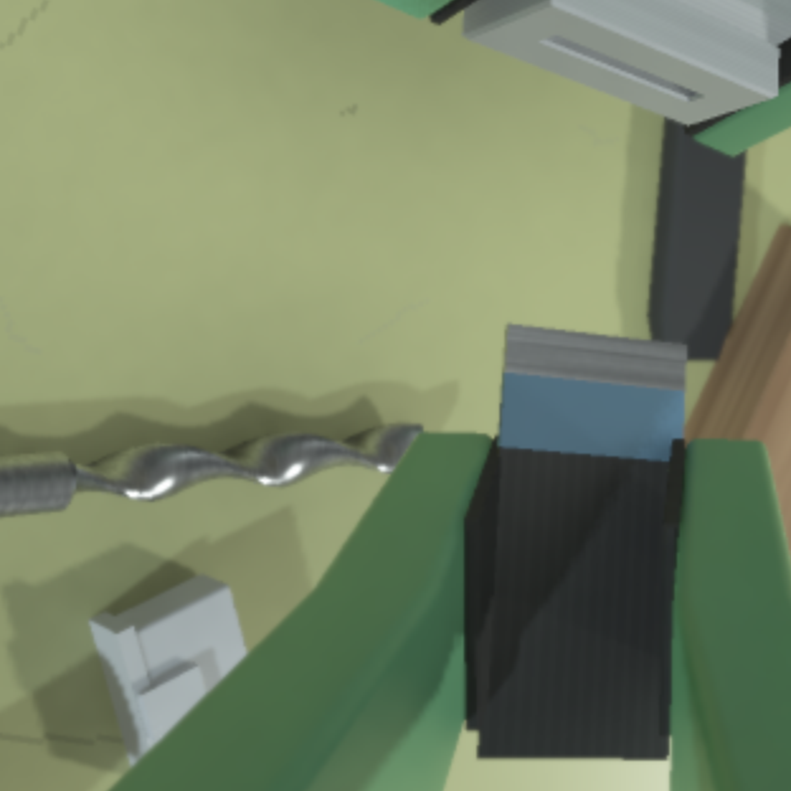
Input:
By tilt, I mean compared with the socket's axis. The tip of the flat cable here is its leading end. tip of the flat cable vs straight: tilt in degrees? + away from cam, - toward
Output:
-5.1°
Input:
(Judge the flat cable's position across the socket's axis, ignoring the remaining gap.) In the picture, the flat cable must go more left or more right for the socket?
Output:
More right
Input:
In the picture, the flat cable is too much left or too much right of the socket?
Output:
Too much left
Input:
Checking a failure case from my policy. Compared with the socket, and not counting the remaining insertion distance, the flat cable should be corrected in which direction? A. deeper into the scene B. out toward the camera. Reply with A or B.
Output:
B
